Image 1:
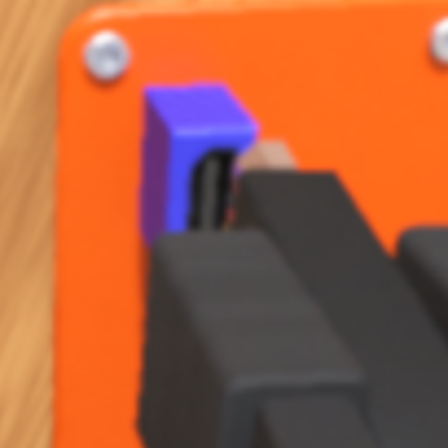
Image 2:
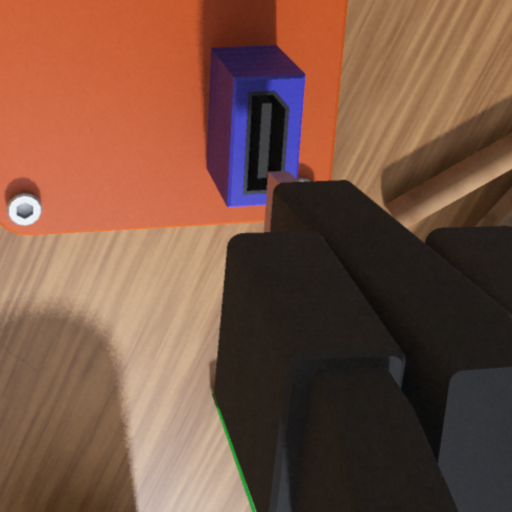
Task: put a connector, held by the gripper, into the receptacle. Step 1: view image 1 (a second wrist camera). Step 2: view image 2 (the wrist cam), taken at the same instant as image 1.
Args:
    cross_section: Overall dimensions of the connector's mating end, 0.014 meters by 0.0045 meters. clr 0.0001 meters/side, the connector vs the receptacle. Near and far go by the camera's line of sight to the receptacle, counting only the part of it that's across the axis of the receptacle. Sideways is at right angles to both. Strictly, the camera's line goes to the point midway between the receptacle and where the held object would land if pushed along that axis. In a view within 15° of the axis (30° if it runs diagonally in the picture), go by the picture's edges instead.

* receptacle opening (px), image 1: [210, 206]
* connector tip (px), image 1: [251, 198]
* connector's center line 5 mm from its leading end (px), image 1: [263, 223]
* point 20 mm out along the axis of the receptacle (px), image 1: [267, 295]
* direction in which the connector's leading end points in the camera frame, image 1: [-0.04, -0.45, 0.89]
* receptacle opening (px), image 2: [266, 143]
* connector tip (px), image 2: [280, 221]
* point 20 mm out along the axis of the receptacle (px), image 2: [312, 207]
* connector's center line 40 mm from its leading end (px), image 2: [431, 387]
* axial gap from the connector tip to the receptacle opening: 11 mm
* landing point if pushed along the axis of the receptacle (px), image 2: [258, 185]
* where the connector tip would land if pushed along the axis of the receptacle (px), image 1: [221, 156]
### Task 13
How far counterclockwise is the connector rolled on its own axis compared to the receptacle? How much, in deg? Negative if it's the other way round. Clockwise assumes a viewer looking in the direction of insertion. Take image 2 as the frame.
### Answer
-2
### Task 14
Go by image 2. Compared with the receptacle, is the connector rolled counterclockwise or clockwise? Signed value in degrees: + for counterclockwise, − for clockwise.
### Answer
-2
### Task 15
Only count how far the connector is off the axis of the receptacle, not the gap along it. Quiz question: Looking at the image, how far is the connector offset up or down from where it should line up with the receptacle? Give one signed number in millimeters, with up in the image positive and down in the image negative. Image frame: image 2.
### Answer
-6 mm
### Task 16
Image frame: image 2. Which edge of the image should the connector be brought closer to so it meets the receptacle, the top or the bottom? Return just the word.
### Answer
top
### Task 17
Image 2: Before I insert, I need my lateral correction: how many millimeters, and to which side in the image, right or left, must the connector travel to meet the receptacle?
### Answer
1 mm, right
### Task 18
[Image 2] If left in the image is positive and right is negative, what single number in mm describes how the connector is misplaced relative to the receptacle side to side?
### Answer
+1 mm
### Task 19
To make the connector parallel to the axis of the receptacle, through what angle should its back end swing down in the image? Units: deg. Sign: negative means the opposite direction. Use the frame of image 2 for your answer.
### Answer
5
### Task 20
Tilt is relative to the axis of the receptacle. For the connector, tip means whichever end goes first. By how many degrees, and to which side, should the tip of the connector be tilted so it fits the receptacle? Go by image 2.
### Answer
3° to the right
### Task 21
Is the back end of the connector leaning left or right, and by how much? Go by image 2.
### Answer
Right, 3°
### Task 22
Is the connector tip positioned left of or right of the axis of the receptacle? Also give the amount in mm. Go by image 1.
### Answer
right, 4 mm
